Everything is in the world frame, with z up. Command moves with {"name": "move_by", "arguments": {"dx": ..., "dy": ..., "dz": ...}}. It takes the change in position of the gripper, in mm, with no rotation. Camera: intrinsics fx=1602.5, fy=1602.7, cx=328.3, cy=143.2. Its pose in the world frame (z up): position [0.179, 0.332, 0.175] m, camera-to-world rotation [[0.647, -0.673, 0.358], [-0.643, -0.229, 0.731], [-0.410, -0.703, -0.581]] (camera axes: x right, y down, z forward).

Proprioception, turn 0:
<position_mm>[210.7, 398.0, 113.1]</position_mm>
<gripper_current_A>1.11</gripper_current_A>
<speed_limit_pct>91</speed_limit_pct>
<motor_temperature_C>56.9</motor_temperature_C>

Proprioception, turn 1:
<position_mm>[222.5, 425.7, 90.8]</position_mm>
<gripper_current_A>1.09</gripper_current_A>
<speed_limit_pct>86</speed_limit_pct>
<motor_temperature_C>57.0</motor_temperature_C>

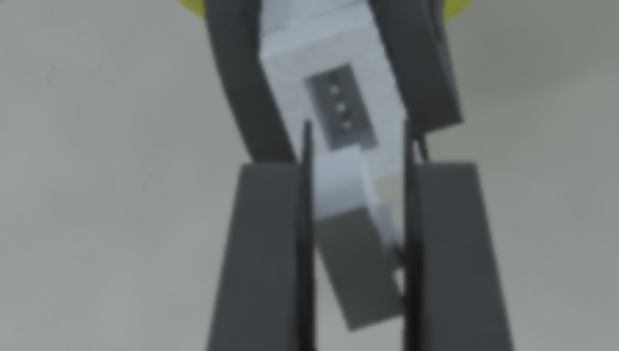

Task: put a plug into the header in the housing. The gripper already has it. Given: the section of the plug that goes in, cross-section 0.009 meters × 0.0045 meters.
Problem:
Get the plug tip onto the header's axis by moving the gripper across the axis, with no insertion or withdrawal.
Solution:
{"name": "move_by", "arguments": {"dx": 0.0, "dy": 0.0, "dz": 0.2}}
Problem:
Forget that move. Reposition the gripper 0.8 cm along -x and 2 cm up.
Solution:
{"name": "move_by", "arguments": {"dx": -8.0, "dy": 0.0, "dz": 20.0}}
